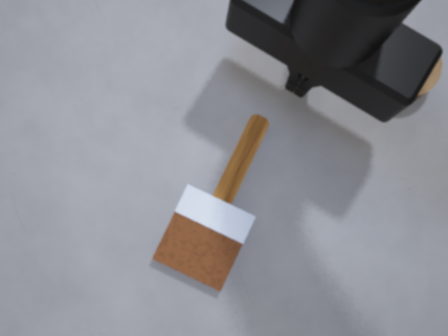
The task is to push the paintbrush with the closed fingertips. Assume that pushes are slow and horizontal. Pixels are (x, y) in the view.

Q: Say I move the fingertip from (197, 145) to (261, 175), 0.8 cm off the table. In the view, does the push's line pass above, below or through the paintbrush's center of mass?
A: Above it

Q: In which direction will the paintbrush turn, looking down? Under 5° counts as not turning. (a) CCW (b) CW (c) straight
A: b
